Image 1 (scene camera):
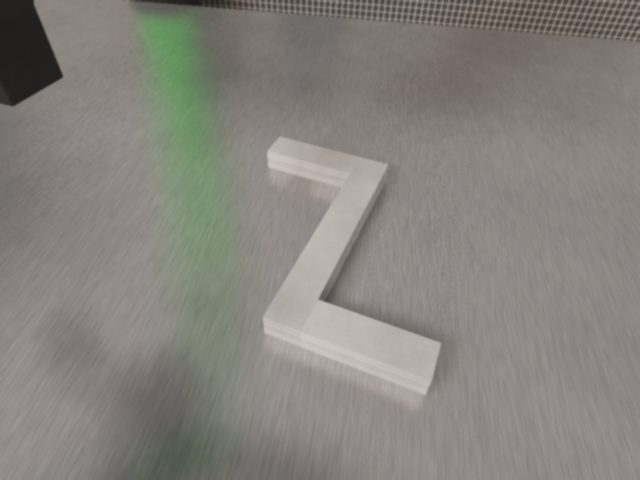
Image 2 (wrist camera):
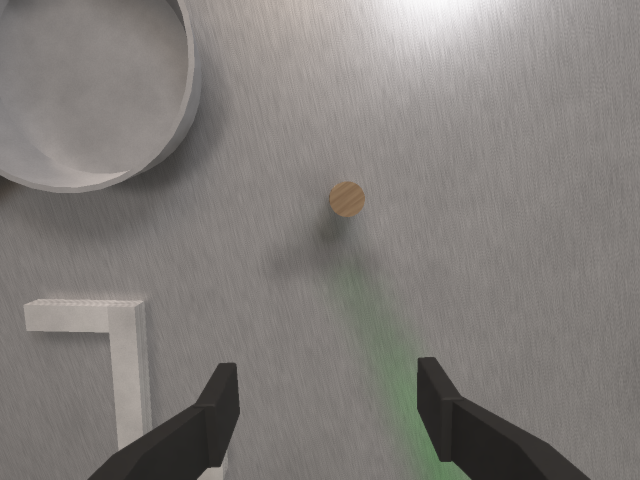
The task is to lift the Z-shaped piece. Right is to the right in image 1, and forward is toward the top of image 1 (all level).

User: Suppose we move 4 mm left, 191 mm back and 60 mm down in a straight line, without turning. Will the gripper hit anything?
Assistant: No
